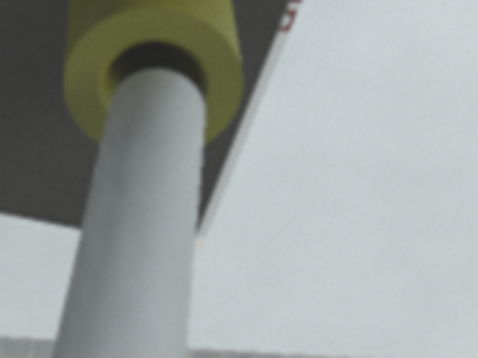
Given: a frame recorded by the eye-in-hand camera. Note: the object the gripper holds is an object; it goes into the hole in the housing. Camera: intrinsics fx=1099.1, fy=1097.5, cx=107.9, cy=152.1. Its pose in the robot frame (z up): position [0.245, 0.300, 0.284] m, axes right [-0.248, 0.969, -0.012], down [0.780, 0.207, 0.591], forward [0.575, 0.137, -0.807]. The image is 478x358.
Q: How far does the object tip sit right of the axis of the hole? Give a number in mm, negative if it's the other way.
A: 1
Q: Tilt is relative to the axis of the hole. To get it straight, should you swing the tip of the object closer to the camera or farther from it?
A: closer
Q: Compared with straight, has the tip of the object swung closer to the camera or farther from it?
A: farther
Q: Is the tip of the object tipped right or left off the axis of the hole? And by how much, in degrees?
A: 5 degrees right
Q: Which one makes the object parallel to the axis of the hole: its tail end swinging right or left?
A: Right
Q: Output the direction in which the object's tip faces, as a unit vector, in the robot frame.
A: [0.08, 0.12, -0.99]
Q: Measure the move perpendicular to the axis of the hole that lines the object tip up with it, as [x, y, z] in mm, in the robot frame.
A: [0.3, -0.5, 0.0]
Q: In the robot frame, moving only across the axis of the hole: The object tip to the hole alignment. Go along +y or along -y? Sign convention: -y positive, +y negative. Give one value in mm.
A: 0
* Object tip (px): [157, 112]
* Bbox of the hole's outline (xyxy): [104, 44, 201, 126]
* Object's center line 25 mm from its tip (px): [145, 188]
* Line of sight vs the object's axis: 28 degrees
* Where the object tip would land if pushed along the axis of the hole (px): [156, 86]
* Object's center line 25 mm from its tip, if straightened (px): [161, 202]
